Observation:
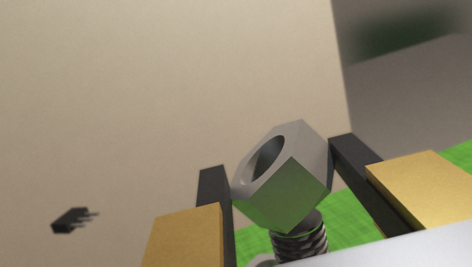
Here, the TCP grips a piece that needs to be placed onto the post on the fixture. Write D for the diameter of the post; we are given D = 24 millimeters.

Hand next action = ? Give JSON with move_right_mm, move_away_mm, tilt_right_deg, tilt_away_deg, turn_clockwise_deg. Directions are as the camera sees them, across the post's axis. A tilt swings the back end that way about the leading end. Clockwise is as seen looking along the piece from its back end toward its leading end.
{"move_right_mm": -4.1, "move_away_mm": -0.2, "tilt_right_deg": 33, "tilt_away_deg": 3, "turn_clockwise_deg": 0}
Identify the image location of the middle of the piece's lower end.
(298, 190)
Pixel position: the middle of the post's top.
(293, 218)
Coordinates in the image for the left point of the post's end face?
(268, 223)
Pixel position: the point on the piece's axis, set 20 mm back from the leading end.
(262, 160)
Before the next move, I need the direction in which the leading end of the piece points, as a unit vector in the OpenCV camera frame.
[0.73, 0.64, 0.23]
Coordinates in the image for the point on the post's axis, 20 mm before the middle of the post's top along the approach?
(284, 175)
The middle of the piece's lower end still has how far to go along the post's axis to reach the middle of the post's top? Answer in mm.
12 mm
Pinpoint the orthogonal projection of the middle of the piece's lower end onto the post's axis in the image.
(288, 193)
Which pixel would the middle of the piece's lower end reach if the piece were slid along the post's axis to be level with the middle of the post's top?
(303, 216)
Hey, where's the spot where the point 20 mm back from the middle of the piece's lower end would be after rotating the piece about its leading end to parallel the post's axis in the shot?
(288, 145)
